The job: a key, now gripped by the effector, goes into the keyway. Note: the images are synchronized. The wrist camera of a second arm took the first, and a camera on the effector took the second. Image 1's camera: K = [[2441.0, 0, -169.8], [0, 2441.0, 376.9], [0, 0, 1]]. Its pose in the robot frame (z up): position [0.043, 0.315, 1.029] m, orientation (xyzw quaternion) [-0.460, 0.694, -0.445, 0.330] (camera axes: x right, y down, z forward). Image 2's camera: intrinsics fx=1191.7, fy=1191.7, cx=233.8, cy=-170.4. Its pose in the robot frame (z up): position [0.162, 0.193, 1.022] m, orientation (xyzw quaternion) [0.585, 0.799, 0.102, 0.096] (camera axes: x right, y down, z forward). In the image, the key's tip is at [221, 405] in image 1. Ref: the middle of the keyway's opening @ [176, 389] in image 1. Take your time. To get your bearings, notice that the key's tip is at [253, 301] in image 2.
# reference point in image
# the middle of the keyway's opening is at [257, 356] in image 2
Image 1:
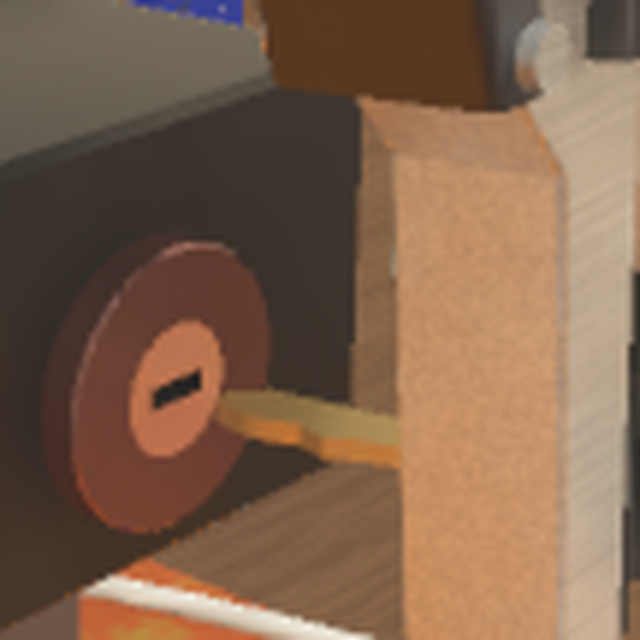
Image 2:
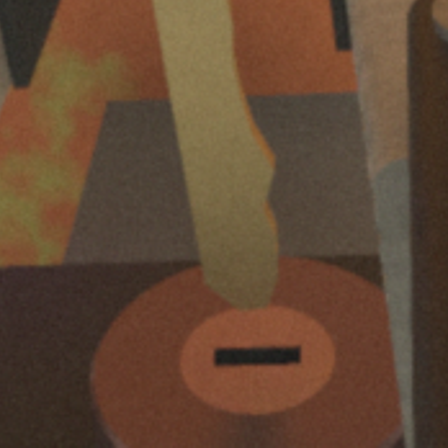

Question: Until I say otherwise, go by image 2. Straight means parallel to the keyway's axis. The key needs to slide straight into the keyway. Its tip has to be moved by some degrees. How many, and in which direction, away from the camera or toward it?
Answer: 2 degrees, toward the camera.
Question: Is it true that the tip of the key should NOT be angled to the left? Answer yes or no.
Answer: no
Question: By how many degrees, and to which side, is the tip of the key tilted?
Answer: 5° to the right
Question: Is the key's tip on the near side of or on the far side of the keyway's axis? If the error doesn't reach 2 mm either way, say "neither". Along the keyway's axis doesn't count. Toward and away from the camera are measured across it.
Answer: neither
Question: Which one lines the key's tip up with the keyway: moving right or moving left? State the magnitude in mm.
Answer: 0 mm
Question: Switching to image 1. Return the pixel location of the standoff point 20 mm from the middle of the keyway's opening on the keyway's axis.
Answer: [350, 449]
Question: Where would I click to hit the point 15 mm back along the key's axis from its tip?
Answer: [362, 439]
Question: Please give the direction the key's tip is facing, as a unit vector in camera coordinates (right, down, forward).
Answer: [-0.72, -0.19, 0.66]
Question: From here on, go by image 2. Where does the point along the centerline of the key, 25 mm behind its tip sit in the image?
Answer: [208, 35]
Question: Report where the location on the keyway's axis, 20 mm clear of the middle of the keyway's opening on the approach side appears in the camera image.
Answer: [243, 146]
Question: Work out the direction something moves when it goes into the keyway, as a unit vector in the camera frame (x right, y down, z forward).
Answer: [0.06, 0.96, 0.27]
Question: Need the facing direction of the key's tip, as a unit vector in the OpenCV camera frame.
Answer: [0.14, 0.94, 0.31]
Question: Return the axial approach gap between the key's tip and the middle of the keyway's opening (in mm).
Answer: 5 mm
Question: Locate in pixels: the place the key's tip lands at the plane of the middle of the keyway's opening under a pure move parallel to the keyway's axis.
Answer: [257, 356]
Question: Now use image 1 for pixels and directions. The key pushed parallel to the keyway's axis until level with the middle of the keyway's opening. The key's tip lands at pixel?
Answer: [176, 389]
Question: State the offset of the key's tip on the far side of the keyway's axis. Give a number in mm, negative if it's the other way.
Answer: 0
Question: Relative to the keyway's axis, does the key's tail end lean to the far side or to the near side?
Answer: Far side
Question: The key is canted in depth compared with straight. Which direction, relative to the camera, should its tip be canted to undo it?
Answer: Away from the camera
